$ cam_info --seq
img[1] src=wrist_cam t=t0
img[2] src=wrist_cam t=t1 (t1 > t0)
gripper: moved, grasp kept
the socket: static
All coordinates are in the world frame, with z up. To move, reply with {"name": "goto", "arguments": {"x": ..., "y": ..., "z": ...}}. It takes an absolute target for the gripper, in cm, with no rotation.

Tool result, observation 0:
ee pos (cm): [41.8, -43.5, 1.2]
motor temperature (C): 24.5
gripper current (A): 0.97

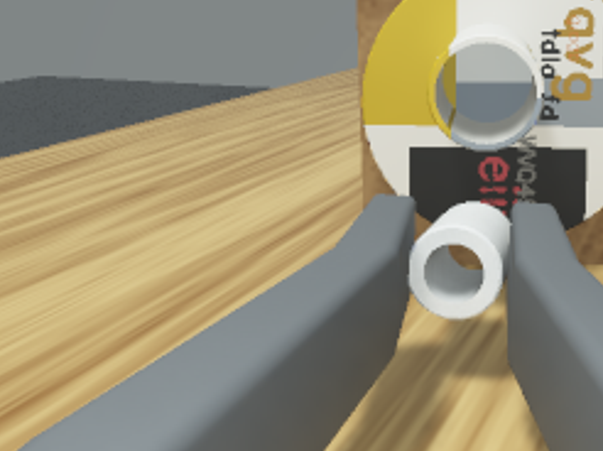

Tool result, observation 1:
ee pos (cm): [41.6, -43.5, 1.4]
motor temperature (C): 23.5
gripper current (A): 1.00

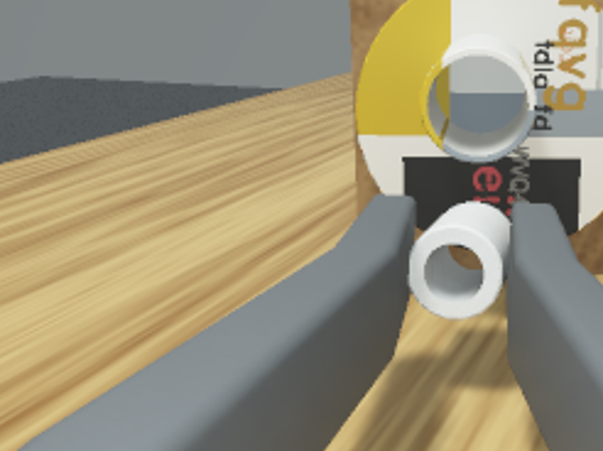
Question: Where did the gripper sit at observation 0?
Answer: [41.8, -43.5, 1.2]
